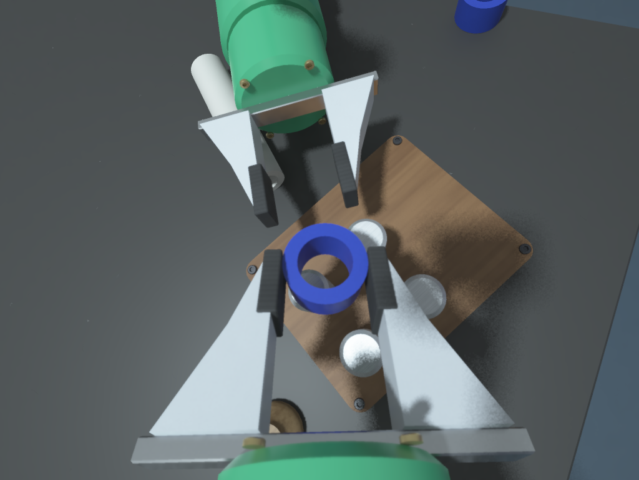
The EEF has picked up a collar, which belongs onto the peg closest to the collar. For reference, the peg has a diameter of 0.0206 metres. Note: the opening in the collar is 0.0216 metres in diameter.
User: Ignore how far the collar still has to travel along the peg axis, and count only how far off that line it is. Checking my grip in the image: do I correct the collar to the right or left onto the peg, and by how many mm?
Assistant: Left, 10.7 mm

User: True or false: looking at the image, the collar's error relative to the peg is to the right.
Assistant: True

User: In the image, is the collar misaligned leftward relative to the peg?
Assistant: No

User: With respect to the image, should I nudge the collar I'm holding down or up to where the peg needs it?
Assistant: down

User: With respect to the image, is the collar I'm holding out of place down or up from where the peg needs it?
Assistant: up

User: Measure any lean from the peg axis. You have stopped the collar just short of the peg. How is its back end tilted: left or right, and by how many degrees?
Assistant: Right, 8°

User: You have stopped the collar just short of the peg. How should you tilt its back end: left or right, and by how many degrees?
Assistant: Left, 8°

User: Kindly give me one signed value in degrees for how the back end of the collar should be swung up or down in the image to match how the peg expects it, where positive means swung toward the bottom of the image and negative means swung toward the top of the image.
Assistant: +9°

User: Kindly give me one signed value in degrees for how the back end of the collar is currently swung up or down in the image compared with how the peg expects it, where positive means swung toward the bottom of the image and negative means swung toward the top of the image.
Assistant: -9°
